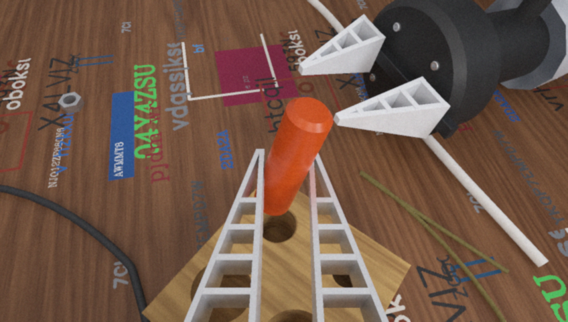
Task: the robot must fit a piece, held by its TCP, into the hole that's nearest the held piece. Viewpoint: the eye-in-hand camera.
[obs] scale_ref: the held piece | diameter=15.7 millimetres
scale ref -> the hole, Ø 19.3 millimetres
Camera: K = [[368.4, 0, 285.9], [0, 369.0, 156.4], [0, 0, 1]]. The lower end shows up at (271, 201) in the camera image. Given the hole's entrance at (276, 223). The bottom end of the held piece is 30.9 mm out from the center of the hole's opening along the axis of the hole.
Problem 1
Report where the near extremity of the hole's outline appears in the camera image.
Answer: (276, 242)

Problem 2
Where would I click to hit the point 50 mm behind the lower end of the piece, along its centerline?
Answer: (308, 116)

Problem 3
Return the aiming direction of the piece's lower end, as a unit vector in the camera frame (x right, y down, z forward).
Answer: [-0.27, 0.63, 0.73]

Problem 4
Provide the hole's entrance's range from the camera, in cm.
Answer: 18.5 cm

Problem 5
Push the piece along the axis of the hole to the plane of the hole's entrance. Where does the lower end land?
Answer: (270, 231)

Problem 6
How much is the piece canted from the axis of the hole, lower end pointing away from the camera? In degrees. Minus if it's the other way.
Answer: -6

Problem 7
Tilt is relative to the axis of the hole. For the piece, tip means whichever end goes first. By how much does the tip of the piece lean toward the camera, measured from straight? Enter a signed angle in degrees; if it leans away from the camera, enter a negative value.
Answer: 6°

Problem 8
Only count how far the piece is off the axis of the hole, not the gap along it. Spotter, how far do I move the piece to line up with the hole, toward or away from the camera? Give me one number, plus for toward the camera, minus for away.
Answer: -4.4 mm

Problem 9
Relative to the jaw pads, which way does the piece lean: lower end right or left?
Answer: left

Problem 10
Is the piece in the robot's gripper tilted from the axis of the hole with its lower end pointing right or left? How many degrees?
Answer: left, 13 deg

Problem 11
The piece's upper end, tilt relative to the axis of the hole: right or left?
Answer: right

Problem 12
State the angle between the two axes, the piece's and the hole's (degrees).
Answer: 14 deg
